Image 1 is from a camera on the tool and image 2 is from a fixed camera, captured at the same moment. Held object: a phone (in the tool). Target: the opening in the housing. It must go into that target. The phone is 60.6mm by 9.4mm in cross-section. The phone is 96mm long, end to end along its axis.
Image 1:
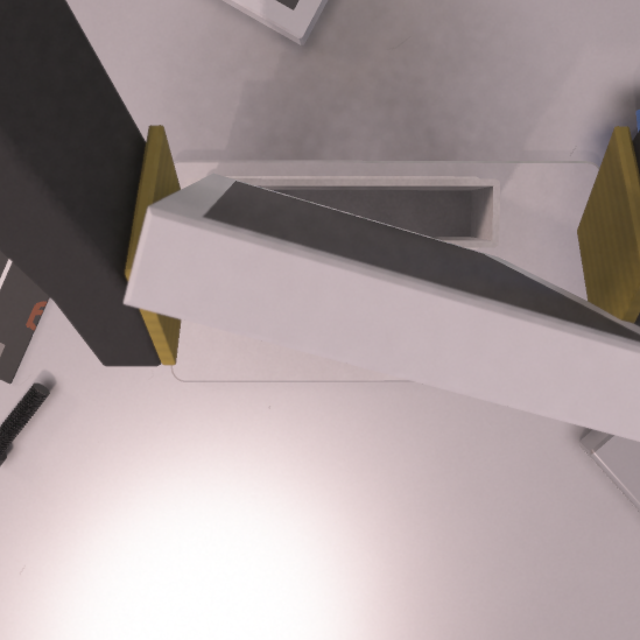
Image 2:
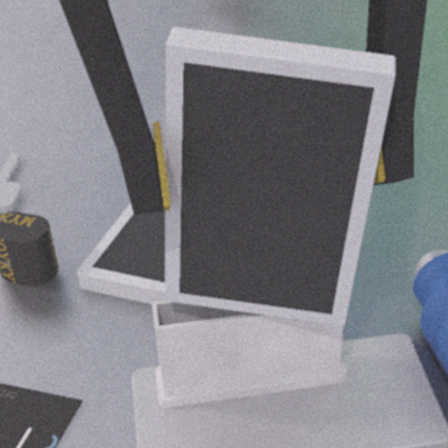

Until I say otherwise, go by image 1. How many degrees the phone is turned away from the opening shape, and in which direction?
16° clockwise

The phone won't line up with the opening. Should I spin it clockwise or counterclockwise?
Spin it 16° counterclockwise.

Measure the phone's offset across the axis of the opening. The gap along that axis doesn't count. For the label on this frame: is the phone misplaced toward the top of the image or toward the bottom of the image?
Bottom

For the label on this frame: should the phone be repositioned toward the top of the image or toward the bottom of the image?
Top

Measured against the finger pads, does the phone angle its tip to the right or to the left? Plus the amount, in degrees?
6° left

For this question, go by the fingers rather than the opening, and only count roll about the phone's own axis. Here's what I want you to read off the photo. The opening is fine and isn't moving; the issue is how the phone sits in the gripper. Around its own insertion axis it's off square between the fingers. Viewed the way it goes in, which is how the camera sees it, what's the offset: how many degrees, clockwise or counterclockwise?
17 degrees clockwise

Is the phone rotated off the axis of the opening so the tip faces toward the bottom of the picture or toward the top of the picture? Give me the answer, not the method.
up

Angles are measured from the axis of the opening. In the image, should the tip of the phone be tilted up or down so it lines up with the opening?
down
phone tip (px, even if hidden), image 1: [352, 238]
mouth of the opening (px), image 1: [342, 213]
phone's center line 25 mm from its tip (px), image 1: [365, 253]
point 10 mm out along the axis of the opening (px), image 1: [342, 213]
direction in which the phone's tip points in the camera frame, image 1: [-0.10, -0.19, 0.98]
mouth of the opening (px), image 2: [247, 303]
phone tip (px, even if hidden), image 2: [256, 304]
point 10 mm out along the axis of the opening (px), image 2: [247, 281]
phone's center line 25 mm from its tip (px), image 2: [261, 249]
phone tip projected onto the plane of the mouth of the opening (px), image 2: [256, 312]
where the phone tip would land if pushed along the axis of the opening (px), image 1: [352, 237]

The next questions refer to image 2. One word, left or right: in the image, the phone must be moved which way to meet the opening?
left

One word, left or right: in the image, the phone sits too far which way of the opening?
right
